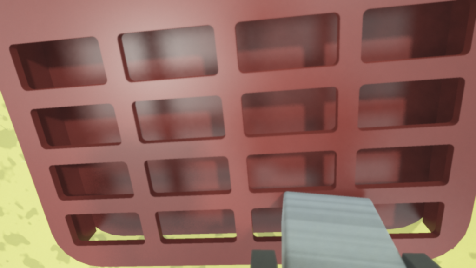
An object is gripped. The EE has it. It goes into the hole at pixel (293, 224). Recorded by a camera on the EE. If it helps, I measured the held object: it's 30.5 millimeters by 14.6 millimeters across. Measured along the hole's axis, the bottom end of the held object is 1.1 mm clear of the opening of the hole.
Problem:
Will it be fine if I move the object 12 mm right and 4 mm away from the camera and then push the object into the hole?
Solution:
No. That move goes the wrong way. Tilt the object's back end 3.5° right, pivoting on its tip. Turn it 6.1° counterclockwise, as seen from its back end. Move the object 12 mm left and 4 mm away from the camera. Then guide it straight in.

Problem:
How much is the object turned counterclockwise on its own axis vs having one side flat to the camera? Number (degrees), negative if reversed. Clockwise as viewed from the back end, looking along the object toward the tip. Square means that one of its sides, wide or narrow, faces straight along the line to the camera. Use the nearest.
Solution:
-17.9

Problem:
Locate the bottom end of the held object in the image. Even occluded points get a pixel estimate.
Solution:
(324, 210)

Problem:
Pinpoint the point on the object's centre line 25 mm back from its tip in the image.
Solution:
(336, 260)

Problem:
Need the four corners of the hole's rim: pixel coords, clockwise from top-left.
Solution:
(250, 208), (335, 205), (334, 240), (253, 242)

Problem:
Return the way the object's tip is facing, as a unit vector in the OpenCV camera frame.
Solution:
[0.14, -0.33, 0.93]

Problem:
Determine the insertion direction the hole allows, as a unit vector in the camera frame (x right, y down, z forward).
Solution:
[0.08, -0.33, 0.94]

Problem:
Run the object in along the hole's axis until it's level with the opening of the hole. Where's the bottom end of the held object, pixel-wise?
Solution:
(323, 209)
